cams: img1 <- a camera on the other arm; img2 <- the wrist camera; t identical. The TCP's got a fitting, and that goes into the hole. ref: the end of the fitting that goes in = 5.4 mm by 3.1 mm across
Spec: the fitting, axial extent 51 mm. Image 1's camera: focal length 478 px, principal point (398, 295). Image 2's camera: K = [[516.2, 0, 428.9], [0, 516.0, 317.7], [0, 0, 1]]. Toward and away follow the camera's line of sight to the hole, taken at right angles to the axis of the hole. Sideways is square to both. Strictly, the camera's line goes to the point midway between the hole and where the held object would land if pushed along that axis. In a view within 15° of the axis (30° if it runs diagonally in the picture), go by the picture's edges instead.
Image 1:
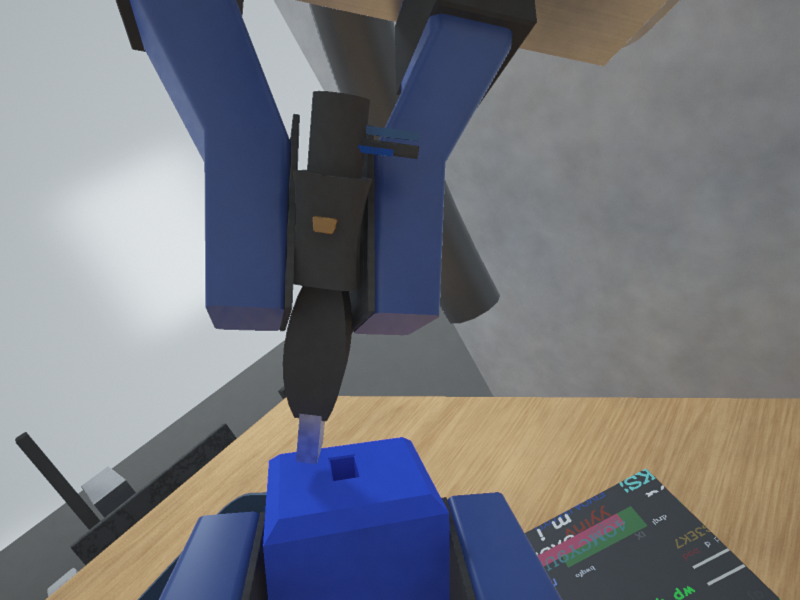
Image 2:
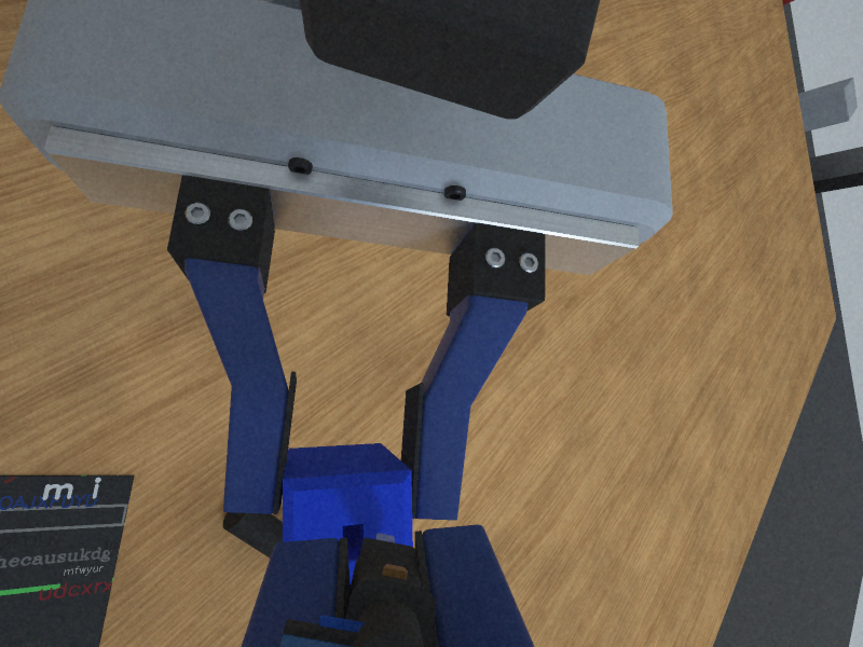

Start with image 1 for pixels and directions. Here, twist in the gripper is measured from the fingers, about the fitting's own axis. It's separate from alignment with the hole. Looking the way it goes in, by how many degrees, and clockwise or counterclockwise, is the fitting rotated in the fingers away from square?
It's rotated 14.9° clockwise away from square.

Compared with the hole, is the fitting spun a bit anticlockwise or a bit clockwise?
clockwise

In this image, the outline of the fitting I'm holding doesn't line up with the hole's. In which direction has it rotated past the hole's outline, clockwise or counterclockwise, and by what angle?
Clockwise, 13.5°.

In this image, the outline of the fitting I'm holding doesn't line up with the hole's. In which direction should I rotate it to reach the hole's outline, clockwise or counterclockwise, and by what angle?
Counterclockwise, 13.5°.

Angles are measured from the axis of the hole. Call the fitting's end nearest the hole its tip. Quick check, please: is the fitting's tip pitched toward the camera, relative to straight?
No

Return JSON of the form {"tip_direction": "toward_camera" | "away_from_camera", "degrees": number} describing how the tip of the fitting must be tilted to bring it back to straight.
{"tip_direction": "toward_camera", "degrees": 5.9}

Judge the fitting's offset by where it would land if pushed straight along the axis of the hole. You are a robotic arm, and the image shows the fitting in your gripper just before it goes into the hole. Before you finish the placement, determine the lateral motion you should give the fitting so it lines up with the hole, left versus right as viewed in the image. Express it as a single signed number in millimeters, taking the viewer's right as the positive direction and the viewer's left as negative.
+5.0 mm

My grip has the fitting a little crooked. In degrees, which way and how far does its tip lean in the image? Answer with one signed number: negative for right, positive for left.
8.1°

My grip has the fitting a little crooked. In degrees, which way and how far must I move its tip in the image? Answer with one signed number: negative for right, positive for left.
-8.1°
